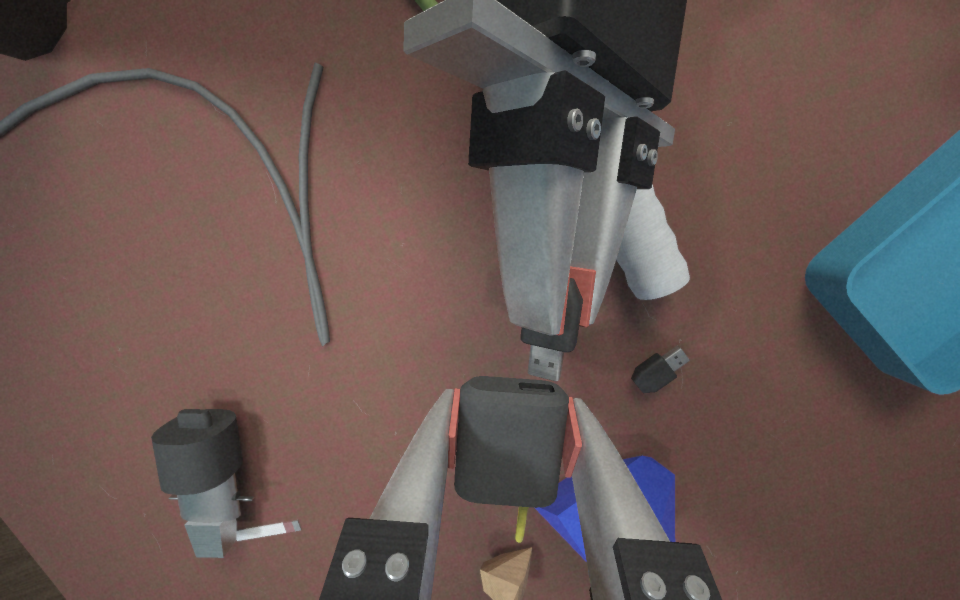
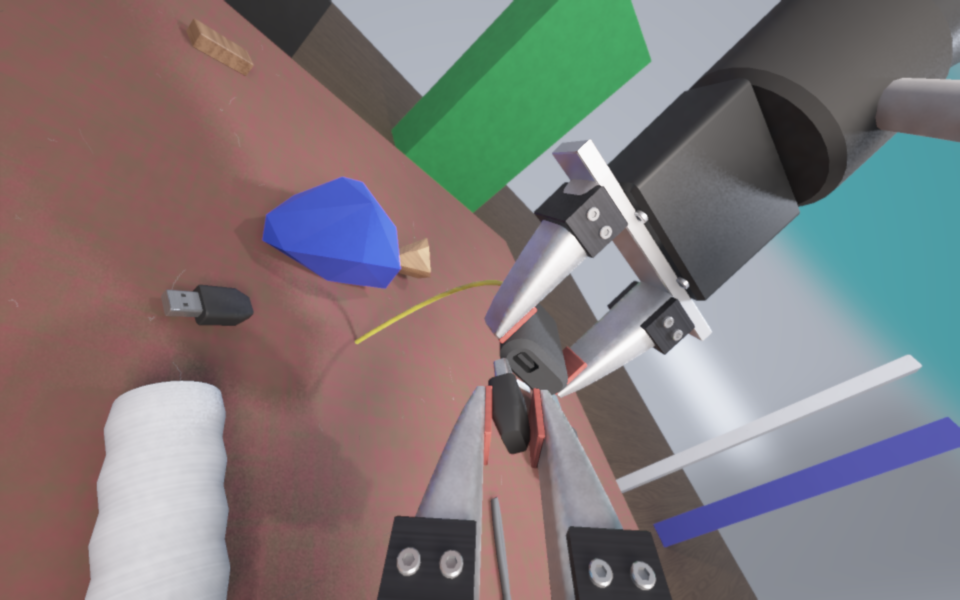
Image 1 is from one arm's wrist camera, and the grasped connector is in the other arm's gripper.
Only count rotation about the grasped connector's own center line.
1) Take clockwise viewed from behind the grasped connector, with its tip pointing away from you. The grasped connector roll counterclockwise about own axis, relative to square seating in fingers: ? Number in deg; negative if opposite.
21.5
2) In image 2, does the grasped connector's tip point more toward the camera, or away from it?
away
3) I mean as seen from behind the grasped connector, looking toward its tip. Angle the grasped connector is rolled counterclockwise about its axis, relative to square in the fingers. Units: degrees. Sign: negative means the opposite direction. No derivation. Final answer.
21.5
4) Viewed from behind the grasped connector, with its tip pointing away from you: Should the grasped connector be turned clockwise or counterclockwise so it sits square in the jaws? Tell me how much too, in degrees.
clockwise, 21.5°
